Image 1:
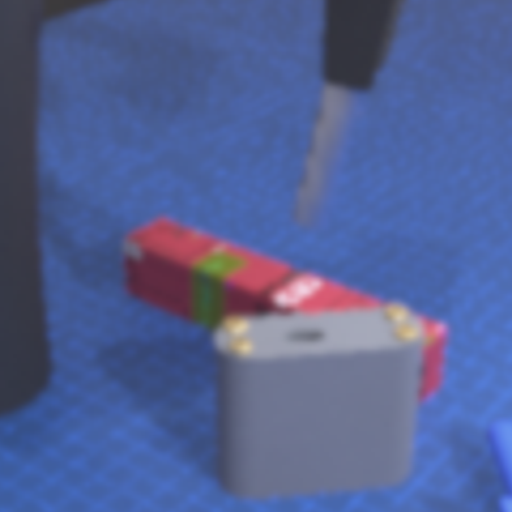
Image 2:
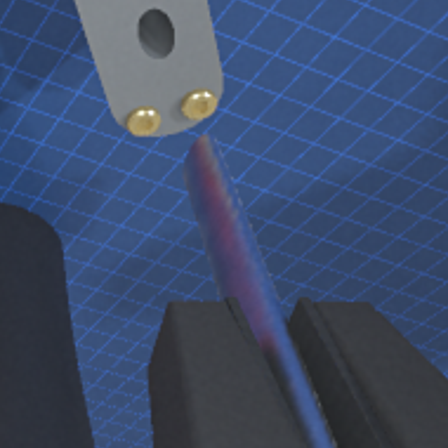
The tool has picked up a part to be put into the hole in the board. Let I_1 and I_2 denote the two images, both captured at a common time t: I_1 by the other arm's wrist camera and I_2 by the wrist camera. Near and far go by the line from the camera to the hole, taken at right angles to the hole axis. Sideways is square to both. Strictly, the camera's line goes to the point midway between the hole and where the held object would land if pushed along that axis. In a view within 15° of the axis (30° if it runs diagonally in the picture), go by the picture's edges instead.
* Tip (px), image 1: x=308, y=223
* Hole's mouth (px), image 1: x=304, y=335
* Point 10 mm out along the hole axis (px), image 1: x=305, y=300
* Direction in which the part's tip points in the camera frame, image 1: [-0.20, 0.85, 0.49]
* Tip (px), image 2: x=200, y=162
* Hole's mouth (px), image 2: x=156, y=34
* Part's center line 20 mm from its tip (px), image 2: x=230, y=249
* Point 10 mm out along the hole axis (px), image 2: x=168, y=72
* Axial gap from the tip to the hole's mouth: 30.5 mm
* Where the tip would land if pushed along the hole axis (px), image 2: x=159, y=33
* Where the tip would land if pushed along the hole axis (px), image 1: x=304, y=337

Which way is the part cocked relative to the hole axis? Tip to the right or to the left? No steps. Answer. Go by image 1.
Left

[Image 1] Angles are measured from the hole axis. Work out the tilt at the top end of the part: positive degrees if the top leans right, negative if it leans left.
+12°

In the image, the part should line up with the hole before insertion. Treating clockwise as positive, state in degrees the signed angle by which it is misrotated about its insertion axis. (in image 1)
+25°

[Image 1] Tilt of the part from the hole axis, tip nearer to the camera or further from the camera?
Nearer

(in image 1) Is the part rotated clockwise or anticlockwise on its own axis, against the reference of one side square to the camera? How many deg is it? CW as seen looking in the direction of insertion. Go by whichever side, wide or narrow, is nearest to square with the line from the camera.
Unclear from this view: probably between 43° clockwise and 8° anticlockwise. A closer look or another angle would help.
